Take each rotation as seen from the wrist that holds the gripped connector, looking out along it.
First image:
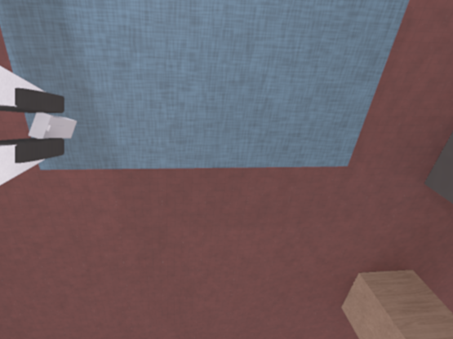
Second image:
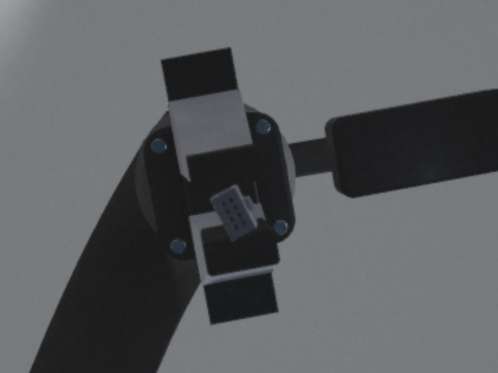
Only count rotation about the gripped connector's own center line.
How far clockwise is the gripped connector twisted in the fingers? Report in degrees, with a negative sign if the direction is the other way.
18
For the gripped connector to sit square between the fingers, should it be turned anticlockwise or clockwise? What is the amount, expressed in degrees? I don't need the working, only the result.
anticlockwise, 18°
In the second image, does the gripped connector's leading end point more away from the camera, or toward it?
toward
